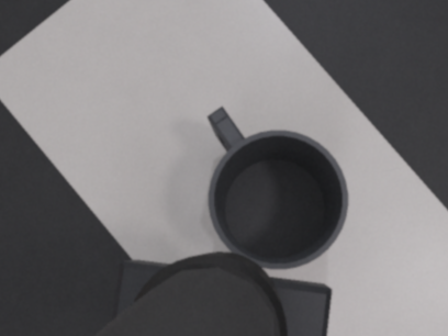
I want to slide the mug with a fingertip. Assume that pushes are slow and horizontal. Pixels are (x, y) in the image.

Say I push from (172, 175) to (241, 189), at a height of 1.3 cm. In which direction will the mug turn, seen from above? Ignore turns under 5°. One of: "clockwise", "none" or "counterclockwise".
none
